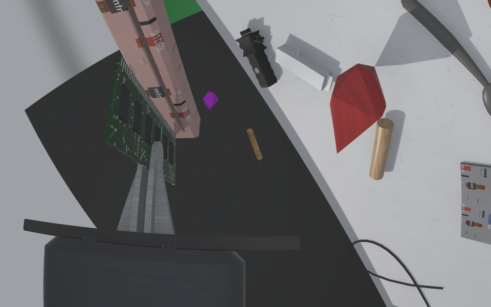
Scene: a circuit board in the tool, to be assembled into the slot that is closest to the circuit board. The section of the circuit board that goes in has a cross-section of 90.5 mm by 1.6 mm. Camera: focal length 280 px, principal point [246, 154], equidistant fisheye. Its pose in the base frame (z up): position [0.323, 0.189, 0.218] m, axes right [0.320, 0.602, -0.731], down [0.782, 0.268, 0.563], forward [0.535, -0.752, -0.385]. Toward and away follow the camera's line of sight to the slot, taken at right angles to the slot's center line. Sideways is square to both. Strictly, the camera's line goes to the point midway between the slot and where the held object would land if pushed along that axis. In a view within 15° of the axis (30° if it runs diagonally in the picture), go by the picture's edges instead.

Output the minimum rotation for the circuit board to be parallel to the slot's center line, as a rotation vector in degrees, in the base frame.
[-1, -9, 8]

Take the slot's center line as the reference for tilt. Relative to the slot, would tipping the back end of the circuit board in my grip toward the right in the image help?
No

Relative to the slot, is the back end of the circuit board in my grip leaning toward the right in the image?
Yes

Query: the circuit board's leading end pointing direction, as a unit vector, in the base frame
[-0.64, -0.48, -0.60]

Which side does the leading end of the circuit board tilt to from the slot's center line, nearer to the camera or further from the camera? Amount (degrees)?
Nearer, 9 deg

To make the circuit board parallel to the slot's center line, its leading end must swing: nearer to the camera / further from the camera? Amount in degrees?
Further, 9 deg

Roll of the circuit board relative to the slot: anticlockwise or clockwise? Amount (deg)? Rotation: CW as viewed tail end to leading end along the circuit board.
Clockwise, 2 deg

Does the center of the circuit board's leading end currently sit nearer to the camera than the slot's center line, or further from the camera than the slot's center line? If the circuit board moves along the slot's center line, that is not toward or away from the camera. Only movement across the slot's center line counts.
Further

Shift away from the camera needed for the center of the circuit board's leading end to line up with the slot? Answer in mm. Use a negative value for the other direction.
-7.9

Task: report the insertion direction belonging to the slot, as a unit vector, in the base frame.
[-0.47, -0.57, -0.68]

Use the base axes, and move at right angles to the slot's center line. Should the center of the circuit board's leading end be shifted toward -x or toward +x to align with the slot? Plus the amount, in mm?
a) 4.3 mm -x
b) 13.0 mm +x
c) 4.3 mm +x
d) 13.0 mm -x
a

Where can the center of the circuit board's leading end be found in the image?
[153, 105]

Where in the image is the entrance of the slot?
[161, 82]

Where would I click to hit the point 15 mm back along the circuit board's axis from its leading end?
[152, 133]

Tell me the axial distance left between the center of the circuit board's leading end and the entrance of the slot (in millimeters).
8.8 mm

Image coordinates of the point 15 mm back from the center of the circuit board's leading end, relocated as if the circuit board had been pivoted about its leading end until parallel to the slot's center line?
[148, 131]

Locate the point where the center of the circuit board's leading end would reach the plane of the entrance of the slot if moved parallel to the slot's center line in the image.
[156, 91]

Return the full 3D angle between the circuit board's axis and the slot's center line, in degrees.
12 deg
